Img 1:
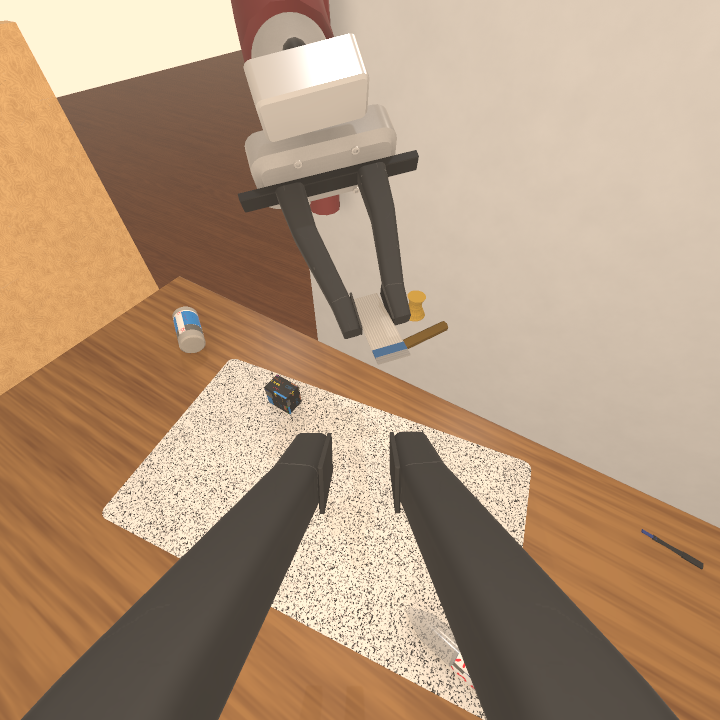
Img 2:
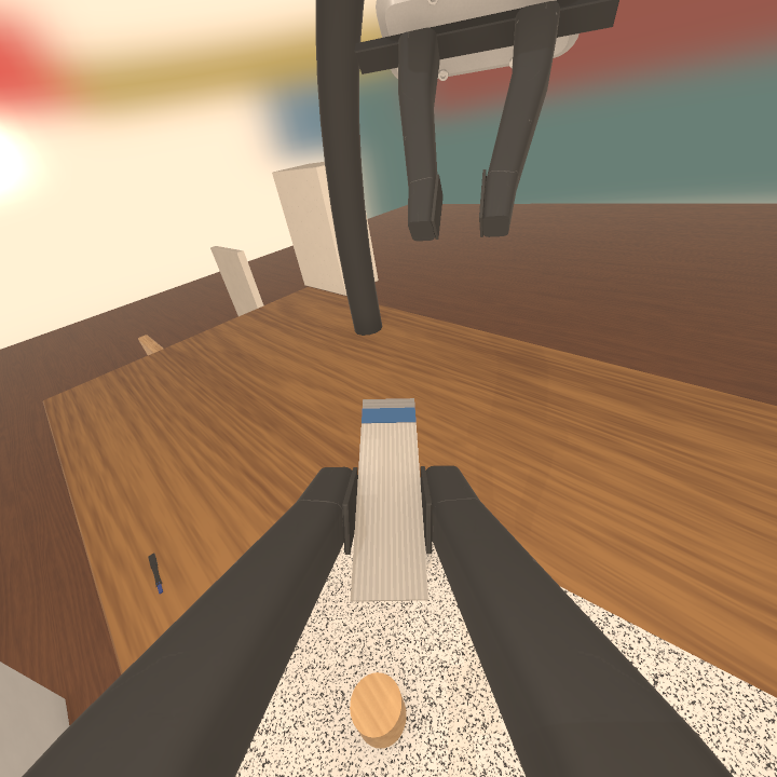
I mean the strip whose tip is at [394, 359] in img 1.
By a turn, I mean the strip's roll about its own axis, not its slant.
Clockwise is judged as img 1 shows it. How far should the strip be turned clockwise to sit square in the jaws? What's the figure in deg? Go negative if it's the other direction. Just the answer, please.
0
